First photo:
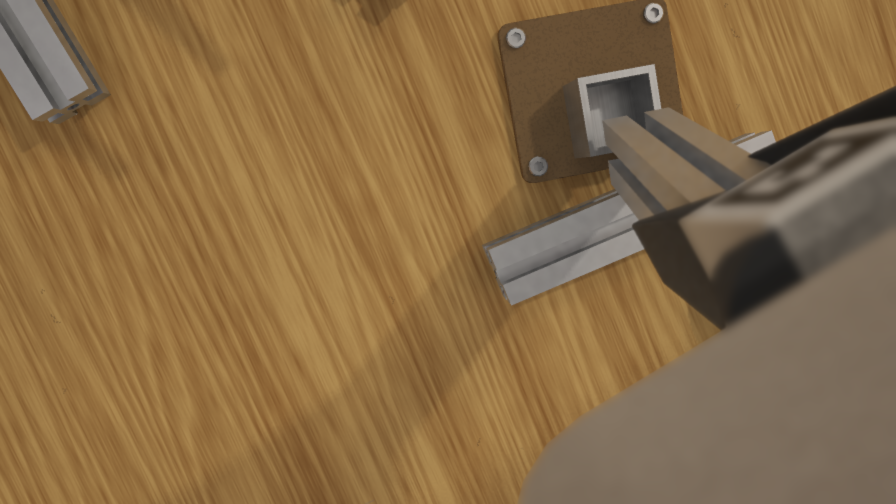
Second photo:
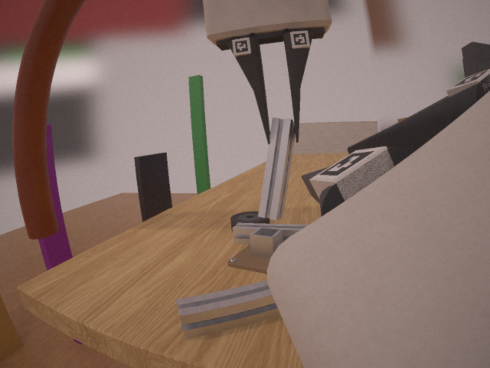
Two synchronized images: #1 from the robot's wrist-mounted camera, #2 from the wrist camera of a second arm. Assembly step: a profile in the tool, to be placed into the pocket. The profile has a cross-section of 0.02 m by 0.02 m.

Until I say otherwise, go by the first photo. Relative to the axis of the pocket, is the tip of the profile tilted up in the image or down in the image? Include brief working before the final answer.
Tip at x=639, y=146
50 mm back along its center line: x=681, y=183
If it were straight, that would be at x=702, y=138
The difference has a component of 40.1 px down in the image
At about 4.1 px/mm, that's 40.1 / 4.1 = 9.8 mm
Its back end leans asin(9.8 / 50) = 11° that way, so its tip points up in the image
Final answer: up
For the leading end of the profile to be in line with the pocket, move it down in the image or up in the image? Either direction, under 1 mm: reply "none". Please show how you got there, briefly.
Tip at x=639, y=146, pocket at x=622, y=110
Gap along the axis ≈ 12.0 mm
Pushed straight in, it lands at x=627, y=147
Its miss has a component of 37.4 px down in the image
Scale that way ≈ 3.16 px/mm
Offset = 37.4 / 3.16 = 11.8 mm
Final answer: up
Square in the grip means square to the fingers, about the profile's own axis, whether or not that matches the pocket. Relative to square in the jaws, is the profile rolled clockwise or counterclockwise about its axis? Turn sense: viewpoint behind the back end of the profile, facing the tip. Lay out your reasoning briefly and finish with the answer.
Across its tip, its midline runs from x=606, y=152 to x=672, y=139
Square in the fingers, that would run from x=609, y=161 to x=669, y=130
So it's rolled about 17° clockwise
Final answer: clockwise
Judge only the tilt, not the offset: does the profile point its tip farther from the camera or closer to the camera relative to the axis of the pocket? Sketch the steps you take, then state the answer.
Tip at x=639, y=146
50 mm back along its center line: x=681, y=183
If it were straight, that would be at x=702, y=138
The difference has a component of 26.0 px closer to the camera
At about 4.04 px/mm, that's 26.0 / 4.04 = 6.4 mm
Its back end leans asin(6.4 / 50) = 7° that way, so its tip points farther from the camera
Final answer: farther
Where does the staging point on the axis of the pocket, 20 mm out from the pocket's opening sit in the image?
x=641, y=105
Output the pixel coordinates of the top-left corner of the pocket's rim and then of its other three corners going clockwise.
x=585, y=84, x=648, y=72, x=658, y=136, x=596, y=148
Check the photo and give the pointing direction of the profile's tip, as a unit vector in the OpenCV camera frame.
[0.02, -0.32, 0.95]
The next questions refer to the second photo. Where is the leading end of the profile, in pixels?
x=270, y=217
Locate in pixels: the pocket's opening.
x=266, y=232
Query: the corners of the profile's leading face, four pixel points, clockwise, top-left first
x=258, y=216, x=265, y=214, x=282, y=218, x=276, y=220
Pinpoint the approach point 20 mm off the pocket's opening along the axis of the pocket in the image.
x=265, y=213
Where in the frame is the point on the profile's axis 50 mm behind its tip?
x=277, y=169
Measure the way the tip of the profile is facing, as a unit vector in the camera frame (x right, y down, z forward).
[-0.14, 0.99, 0.06]
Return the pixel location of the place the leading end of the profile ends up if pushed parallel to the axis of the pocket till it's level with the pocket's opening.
x=271, y=228
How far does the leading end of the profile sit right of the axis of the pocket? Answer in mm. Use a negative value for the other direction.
5.1
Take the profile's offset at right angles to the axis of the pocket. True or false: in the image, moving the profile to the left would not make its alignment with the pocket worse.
True
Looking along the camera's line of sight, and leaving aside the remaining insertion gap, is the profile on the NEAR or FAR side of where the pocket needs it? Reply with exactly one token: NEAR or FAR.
FAR
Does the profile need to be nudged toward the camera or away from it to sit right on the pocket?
Toward it
